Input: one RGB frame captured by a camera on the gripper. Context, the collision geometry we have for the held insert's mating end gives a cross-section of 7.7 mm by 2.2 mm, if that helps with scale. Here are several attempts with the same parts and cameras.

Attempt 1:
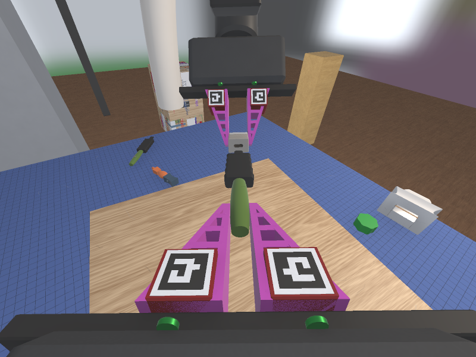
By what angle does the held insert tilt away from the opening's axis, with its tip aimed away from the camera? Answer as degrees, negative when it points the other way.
0
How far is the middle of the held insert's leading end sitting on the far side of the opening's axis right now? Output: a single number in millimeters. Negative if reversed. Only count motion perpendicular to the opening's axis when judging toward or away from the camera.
0.0
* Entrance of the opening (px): (238, 145)
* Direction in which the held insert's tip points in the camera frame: [0.00, -0.48, 0.88]

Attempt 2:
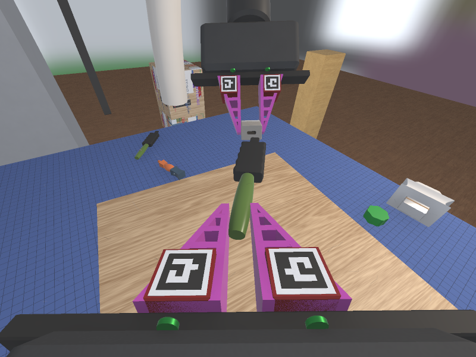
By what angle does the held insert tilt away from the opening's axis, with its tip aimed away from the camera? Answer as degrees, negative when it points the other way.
-5
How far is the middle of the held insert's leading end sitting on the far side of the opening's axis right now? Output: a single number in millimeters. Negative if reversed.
-0.2
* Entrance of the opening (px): (251, 132)
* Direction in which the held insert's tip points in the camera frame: [0.16, -0.59, 0.79]

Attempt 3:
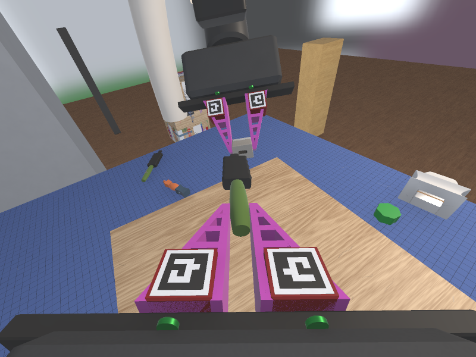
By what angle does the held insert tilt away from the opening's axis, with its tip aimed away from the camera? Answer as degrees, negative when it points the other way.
+2
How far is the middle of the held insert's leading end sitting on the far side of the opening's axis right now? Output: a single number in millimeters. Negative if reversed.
-2.3
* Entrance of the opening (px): (242, 152)
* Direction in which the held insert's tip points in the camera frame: [-0.04, -0.45, 0.89]

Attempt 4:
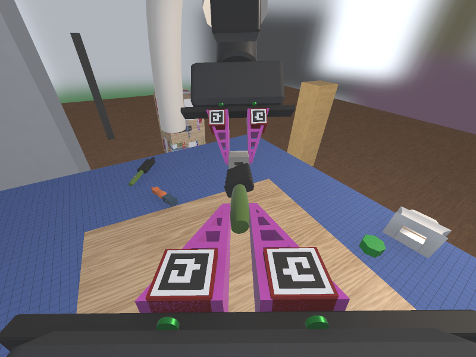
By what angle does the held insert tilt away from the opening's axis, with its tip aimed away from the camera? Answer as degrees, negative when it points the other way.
+3
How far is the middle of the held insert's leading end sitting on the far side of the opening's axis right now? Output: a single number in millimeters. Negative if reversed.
0.0
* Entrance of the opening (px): (238, 163)
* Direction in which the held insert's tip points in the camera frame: [0.01, -0.33, 0.94]

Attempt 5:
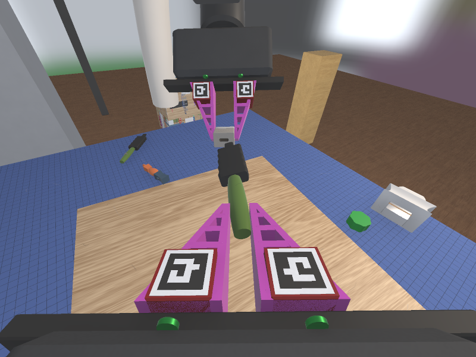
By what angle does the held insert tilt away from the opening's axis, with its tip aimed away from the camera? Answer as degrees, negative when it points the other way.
-4
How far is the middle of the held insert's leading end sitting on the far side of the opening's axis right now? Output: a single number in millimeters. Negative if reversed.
-2.0
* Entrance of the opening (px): (223, 140)
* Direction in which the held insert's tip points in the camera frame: [-0.09, -0.55, 0.83]

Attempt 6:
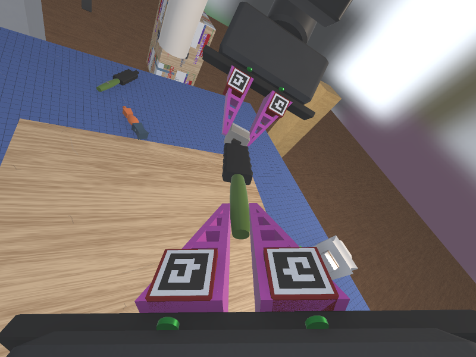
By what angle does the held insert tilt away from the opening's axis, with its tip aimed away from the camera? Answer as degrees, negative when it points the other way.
-2
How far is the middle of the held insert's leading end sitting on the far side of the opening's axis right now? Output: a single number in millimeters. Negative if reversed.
-1.2
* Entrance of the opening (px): (236, 141)
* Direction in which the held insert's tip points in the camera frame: [-0.03, -0.57, 0.82]
